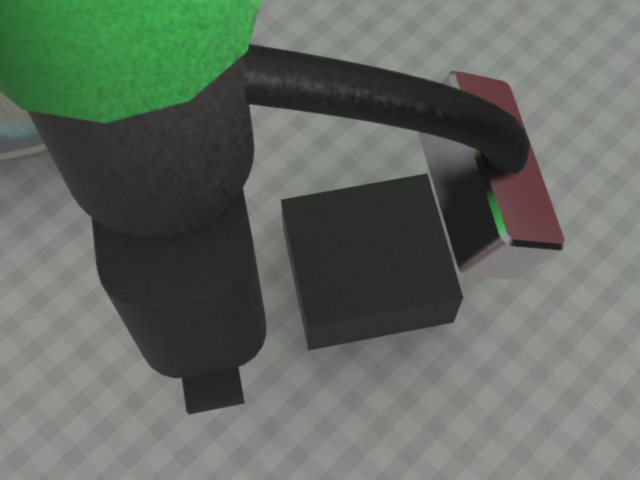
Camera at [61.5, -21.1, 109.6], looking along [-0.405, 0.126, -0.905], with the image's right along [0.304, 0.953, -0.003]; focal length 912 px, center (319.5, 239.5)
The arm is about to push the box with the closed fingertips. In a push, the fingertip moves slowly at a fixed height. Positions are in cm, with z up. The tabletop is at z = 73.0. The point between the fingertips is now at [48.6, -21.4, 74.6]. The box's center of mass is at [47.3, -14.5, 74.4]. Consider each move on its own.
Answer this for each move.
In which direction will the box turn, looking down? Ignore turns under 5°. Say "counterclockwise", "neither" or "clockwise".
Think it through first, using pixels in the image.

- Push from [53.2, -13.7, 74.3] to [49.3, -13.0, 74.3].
Center of mass: [368, 261]
Path: [437, 386] to [418, 294]
Looking along the push, its line passes 1.8 cm right of the center of mass.
Pushing on the right turns it counterclockwise.
Answer: counterclockwise

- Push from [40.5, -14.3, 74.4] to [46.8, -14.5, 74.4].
Center of mass: [368, 261]
Path: [324, 128] to [365, 250]
The line of the push goes through the center of mass.
That leaves almost no lever to turn it.
Answer: neither

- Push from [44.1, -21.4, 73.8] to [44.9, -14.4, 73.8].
Center of mass: [368, 261]
Path: [192, 247] to [353, 218]
Looking along the push, its line passes 2.4 cm left of the center of mass.
Pushing on the left turns it clockwise.
Answer: clockwise

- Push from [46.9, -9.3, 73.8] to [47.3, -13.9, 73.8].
Center of mass: [368, 261]
Path: [478, 224] to [381, 263]
Looking along the push, its line passes 0.1 cm left of the center of mass.
That leaves almost no lever to turn it.
Answer: neither

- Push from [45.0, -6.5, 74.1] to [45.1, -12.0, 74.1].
Center of mass: [368, 261]
Path: [522, 168] to [407, 204]
Looking along the push, its line passes 2.2 cm right of the center of mass.
Pushing on the right turns it counterclockwise.
Answer: counterclockwise

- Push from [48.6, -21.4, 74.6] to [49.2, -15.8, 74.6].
Center of mass: [368, 261]
Path: [217, 334] to [354, 308]
Looking along the push, its line passes 2.0 cm right of the center of mass.
Pushing on the right turns it counterclockwise.
Answer: counterclockwise
